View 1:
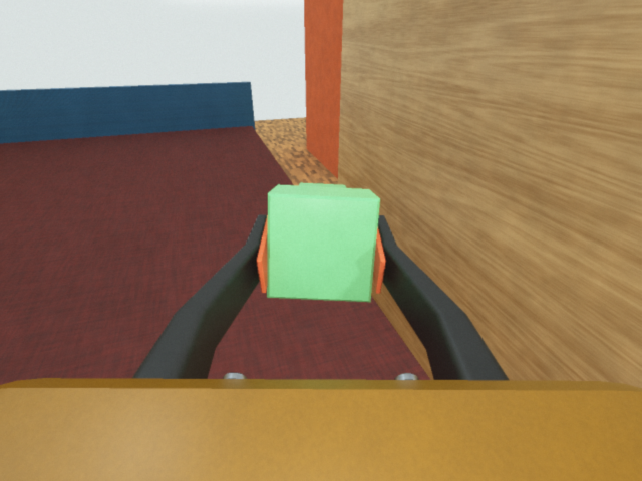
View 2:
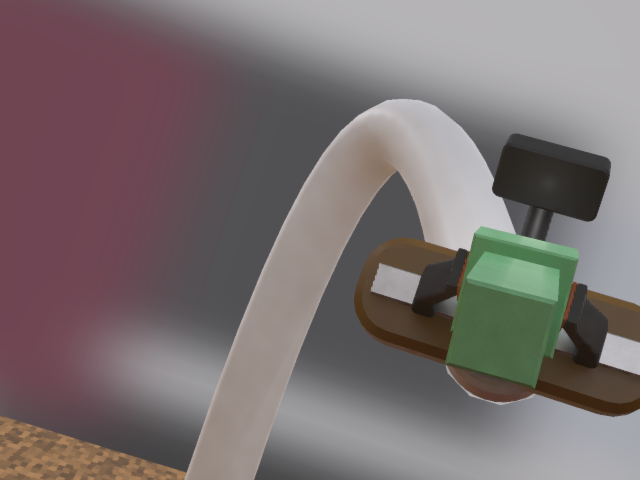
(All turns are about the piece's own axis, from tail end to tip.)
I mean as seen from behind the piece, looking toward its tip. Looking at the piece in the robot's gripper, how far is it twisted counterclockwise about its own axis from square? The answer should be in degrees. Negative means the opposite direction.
-3
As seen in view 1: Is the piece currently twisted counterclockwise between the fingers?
no
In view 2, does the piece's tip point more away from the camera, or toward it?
toward
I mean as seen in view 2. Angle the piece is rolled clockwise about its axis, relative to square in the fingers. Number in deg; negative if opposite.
-3
